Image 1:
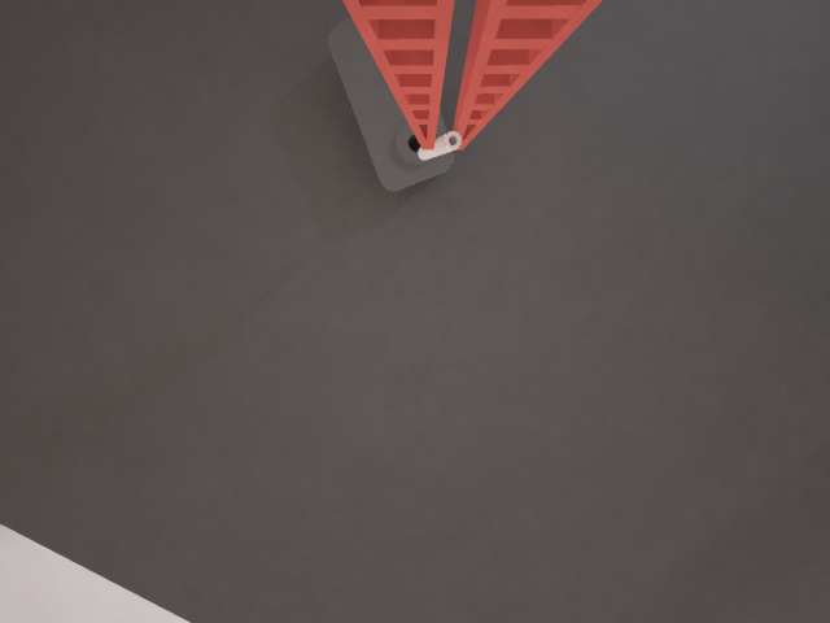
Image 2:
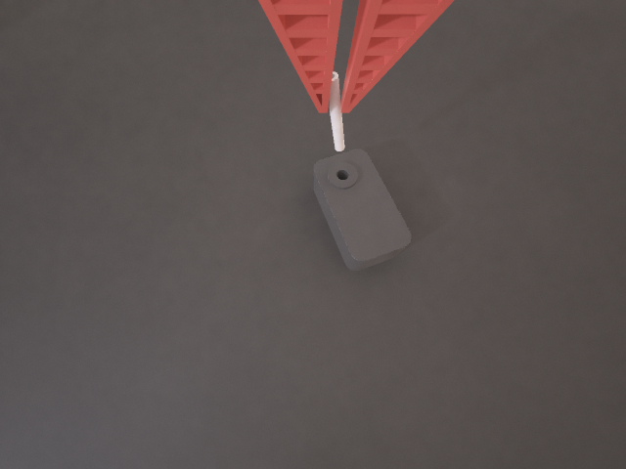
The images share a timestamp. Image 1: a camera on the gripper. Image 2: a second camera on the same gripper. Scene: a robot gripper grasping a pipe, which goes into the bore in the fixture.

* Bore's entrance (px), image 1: (416, 143)
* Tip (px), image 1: (424, 153)
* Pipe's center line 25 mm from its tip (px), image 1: (435, 148)
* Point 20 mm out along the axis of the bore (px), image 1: (416, 138)
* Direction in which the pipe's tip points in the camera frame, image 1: [-0.17, -0.34, 0.93]
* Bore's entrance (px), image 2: (342, 174)
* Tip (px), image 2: (339, 147)
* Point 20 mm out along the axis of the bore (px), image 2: (346, 157)
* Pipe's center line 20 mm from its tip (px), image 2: (337, 125)
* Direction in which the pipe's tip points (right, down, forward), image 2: [0.17, 0.35, 0.92]
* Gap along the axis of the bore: 21.1 mm
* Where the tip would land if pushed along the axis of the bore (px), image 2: (336, 166)
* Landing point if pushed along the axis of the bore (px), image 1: (423, 156)

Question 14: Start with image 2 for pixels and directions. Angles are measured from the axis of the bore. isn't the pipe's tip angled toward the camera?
no

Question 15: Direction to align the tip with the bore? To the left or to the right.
Right

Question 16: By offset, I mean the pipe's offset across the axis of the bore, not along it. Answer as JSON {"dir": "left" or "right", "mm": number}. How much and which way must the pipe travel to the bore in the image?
{"dir": "right", "mm": 5.3}

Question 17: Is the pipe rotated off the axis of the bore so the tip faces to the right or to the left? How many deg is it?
10° right

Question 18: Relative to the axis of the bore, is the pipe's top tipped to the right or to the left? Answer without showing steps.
Left

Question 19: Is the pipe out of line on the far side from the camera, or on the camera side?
On the far side from the camera, 5.8 mm.

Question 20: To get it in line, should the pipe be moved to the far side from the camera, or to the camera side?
To the camera side, 5.8 mm.
